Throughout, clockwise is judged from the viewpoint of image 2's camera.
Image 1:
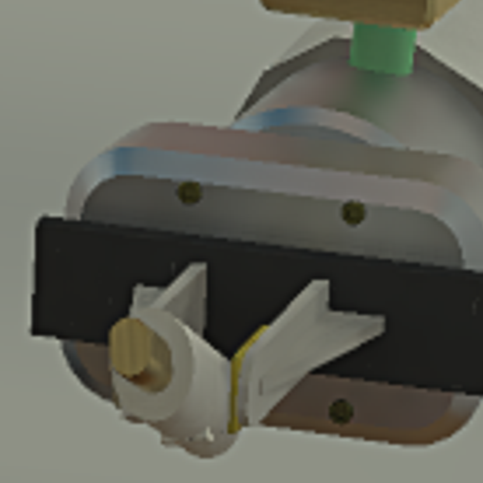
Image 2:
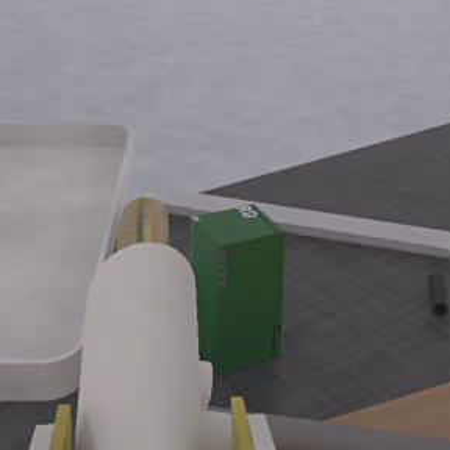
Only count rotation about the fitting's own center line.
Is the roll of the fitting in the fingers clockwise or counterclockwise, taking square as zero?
clockwise
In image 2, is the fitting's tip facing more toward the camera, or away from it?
away
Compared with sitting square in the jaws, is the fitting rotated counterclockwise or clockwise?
clockwise
